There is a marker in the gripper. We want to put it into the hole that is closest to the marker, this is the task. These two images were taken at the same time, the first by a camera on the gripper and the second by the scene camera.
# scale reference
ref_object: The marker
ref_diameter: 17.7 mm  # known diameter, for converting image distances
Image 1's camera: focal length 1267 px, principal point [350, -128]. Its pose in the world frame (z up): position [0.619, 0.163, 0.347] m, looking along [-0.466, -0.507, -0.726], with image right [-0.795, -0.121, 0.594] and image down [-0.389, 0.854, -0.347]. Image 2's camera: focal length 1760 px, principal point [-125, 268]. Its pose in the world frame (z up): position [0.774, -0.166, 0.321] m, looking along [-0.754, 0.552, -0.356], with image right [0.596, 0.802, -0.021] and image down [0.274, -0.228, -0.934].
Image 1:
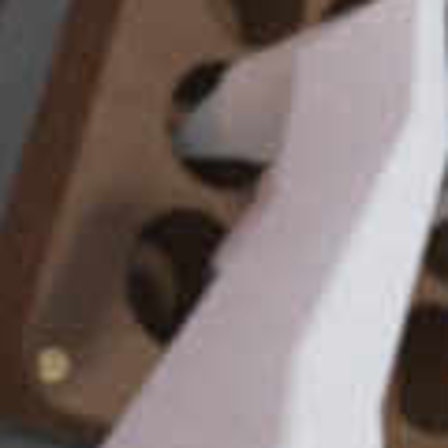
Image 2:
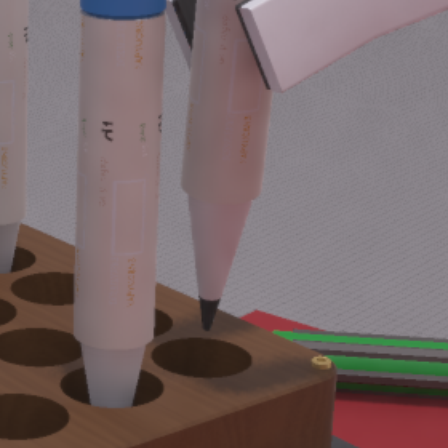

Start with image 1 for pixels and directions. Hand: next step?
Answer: Tilt the marker's rear end 8.4° toward the bottom of the picture and 5.4° away from the viewer, pivoting on its leading end. Then slide it straight in.
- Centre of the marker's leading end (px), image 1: [206, 279]
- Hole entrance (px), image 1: [187, 278]
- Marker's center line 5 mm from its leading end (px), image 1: [219, 271]
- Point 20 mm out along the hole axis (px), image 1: [252, 263]
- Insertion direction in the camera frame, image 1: [-0.59, 0.35, 0.73]
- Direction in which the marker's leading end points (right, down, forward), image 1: [-0.48, 0.48, 0.73]
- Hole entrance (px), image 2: [201, 357]
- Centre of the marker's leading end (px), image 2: [206, 328]
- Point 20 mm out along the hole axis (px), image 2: [205, 277]
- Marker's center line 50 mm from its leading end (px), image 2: [226, 135]
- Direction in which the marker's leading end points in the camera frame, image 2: [0.01, 0.86, 0.51]
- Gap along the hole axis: 7 mm
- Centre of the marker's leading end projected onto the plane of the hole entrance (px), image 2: [205, 356]
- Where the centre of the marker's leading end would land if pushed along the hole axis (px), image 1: [185, 284]
